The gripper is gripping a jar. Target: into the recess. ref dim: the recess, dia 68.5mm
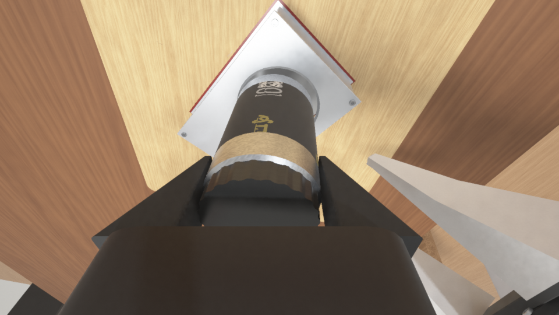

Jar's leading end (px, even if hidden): (274, 110)
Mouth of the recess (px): (278, 107)
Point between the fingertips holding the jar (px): (265, 164)
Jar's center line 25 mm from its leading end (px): (272, 126)
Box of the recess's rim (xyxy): [239, 69, 317, 139]
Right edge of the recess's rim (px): (316, 113)
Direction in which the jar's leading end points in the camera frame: [0.06, -0.64, 0.76]
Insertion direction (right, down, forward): [0.06, -0.64, 0.76]
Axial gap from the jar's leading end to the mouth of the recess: 10.5 mm
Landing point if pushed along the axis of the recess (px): (275, 104)
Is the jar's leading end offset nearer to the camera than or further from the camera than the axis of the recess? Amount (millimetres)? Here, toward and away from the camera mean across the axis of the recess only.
2.9 mm nearer
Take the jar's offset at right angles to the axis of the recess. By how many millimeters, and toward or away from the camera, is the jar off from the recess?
2.9 mm toward the camera.
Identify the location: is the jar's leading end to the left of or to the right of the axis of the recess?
Left
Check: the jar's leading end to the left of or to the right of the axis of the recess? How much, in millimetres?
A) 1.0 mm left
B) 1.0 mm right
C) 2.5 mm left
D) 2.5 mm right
C
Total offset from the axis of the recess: 3.8 mm
